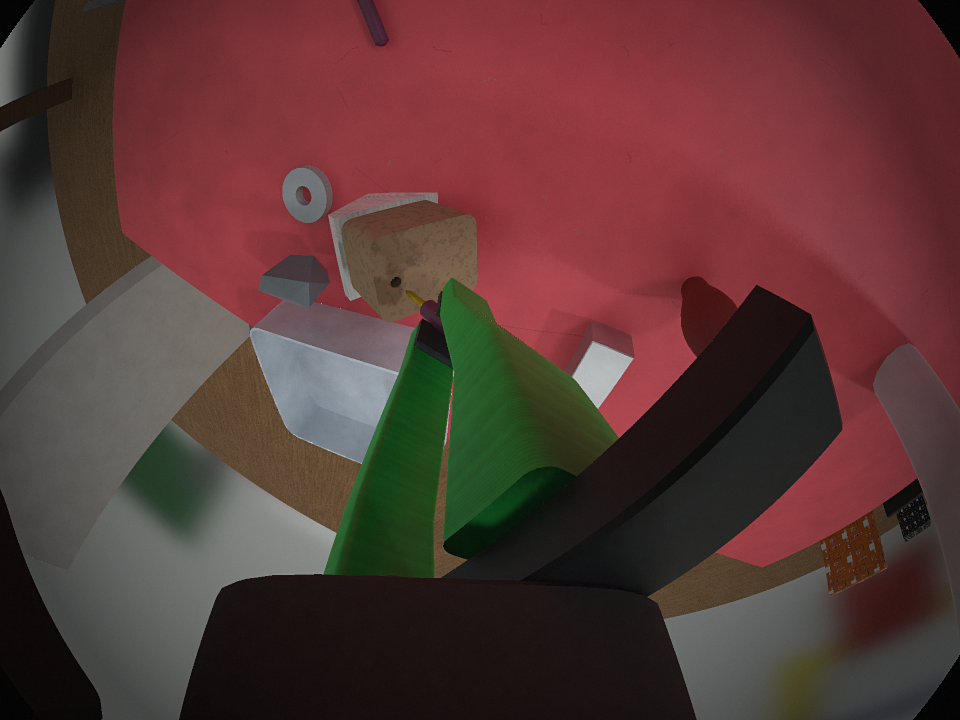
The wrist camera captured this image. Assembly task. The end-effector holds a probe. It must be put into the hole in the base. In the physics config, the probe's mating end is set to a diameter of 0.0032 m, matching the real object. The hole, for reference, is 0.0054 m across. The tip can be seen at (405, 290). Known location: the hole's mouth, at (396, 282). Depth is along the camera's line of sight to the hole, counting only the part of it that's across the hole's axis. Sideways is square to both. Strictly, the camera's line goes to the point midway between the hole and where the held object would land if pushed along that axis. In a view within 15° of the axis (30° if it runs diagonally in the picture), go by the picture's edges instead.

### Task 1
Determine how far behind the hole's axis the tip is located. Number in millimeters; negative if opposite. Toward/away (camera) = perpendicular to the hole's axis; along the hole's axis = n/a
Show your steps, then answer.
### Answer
Tip at (405, 290), hole at (396, 282)
Gap along the axis ≈ 7.9 mm
Pushed straight in, it lands at (397, 284)
Its miss has a component of 1.8 px away from the viewer
Scale that way ≈ 1.77 px/mm
Offset = 1.8 / 1.77 = 1.0 mm
Final answer: 1.0
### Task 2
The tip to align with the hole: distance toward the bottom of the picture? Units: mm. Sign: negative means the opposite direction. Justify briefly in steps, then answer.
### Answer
Tip at (405, 290), hole at (396, 282)
Gap along the axis ≈ 7.9 mm
Pushed straight in, it lands at (397, 284)
Its miss has a component of 0.3 px toward the bottom of the picture
Scale that way ≈ 2.17 px/mm
Offset = 0.3 / 2.17 = 0.1 mm
Final answer: -0.1
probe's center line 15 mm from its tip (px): (421, 303)
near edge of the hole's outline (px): (392, 279)
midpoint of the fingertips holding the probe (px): (448, 318)
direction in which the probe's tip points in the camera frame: [-0.60, -0.50, 0.62]
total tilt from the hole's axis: 0 degrees
